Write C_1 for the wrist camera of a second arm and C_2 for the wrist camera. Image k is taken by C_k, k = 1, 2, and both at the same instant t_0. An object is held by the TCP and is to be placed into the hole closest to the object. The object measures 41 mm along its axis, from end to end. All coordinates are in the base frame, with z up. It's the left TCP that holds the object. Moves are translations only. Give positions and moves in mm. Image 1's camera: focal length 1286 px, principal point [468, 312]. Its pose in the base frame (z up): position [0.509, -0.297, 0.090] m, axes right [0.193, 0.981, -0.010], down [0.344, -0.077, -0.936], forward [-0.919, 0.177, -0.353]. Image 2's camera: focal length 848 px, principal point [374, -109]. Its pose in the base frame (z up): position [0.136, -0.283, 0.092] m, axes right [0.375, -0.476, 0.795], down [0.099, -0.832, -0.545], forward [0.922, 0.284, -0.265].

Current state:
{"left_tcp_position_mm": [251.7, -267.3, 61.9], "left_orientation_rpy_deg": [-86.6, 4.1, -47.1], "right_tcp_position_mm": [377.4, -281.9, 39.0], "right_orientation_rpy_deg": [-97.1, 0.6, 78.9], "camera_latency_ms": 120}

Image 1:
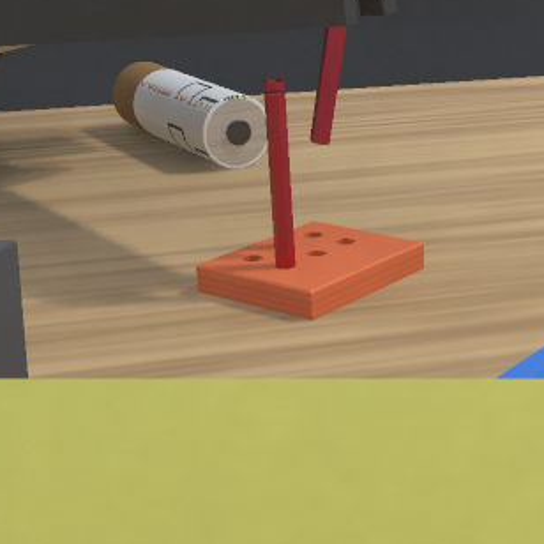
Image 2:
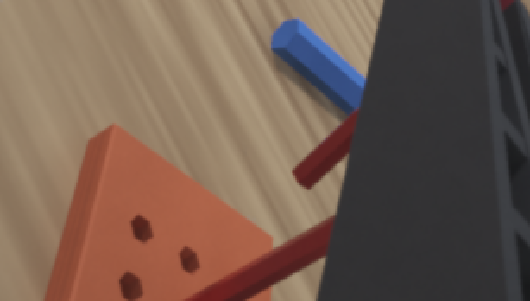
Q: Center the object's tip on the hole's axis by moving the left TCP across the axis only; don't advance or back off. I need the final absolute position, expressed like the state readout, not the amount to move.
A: [252.6, -269.2, 61.9]
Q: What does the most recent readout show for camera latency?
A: 120 ms
